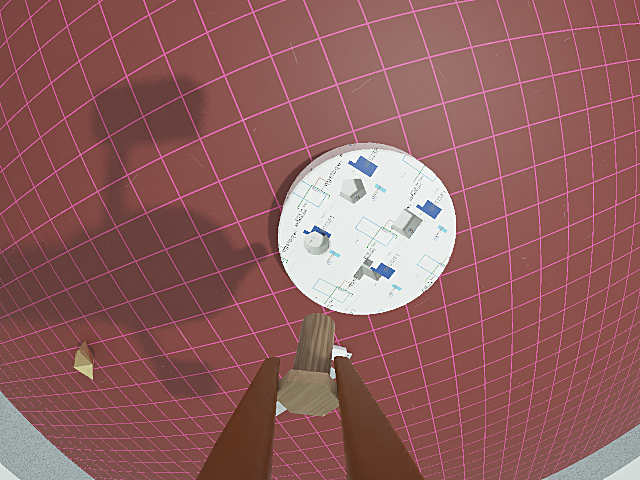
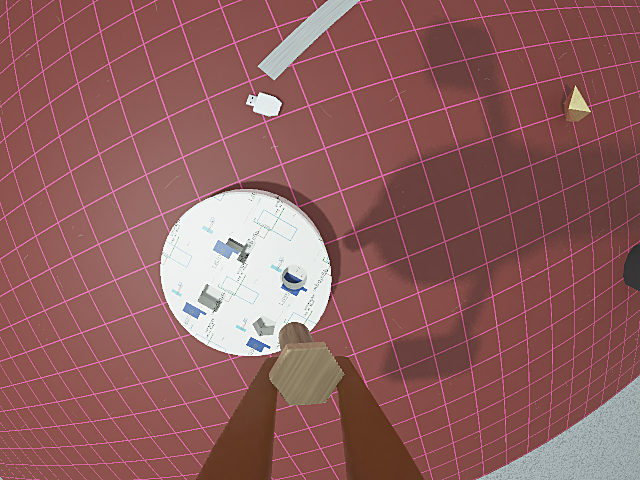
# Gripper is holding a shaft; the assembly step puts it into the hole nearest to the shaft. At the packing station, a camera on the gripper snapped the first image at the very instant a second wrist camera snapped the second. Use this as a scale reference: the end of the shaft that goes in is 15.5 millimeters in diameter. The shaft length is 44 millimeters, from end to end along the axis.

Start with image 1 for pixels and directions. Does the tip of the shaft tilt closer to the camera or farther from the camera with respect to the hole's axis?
closer

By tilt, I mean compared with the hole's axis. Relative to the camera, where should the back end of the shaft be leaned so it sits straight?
Toward the camera

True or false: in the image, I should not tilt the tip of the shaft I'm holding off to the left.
False

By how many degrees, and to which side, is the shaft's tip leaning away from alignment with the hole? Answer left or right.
7 degrees, right
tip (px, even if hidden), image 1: [319, 321]
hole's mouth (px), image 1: [316, 244]
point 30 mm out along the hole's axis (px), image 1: [317, 265]
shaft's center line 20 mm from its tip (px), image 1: [314, 354]
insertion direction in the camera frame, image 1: [0.00, -0.42, 0.91]
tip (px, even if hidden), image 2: [293, 335]
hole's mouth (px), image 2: [294, 278]
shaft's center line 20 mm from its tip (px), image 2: [299, 352]
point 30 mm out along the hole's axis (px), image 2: [294, 293]
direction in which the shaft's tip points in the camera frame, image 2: [-0.16, -0.09, 0.98]
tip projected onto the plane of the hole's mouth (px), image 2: [294, 278]
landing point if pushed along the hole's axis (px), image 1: [316, 244]

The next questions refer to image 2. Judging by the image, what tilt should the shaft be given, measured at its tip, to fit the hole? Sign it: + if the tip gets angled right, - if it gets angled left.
7°

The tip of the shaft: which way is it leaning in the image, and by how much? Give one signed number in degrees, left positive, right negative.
7°
